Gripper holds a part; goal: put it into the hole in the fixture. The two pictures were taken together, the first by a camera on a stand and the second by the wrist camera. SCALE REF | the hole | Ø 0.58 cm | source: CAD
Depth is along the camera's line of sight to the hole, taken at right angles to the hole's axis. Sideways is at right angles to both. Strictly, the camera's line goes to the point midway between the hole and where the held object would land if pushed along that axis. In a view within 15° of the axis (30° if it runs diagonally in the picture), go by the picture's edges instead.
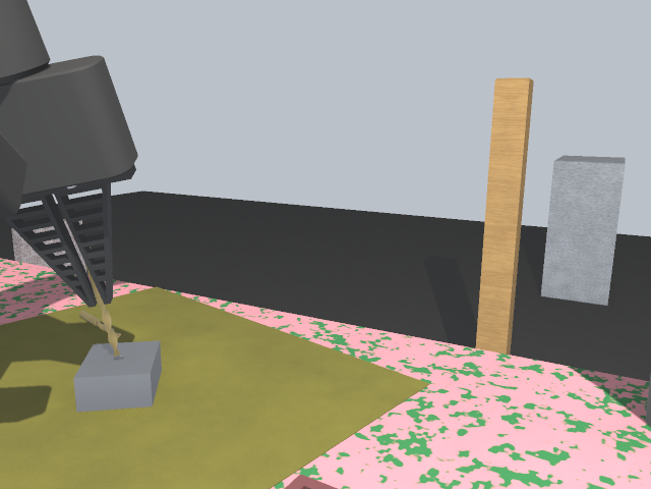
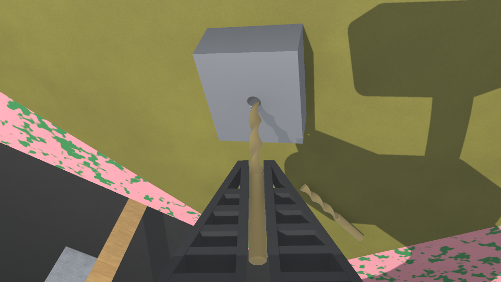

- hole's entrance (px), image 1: (118,358)
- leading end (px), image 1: (117,354)
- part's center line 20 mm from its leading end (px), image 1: (108,324)
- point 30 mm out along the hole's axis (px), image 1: (115,311)
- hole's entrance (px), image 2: (253,102)
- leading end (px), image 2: (255,106)
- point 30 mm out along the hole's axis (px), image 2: (238,153)
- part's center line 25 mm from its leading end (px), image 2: (255,149)
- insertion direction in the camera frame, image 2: [0.19, -0.71, 0.67]
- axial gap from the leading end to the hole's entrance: 2.1 mm
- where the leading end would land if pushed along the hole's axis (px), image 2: (255,102)
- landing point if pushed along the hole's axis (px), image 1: (117,357)

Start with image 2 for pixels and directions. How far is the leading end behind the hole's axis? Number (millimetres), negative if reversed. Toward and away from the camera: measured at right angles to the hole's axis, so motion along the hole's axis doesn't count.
0.0

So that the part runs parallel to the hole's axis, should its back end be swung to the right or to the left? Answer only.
left

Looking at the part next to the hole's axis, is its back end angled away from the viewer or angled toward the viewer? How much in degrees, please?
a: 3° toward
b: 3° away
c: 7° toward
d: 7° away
a

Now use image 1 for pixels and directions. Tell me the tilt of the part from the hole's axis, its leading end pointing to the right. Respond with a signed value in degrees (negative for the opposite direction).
11

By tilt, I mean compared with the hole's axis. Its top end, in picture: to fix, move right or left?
right
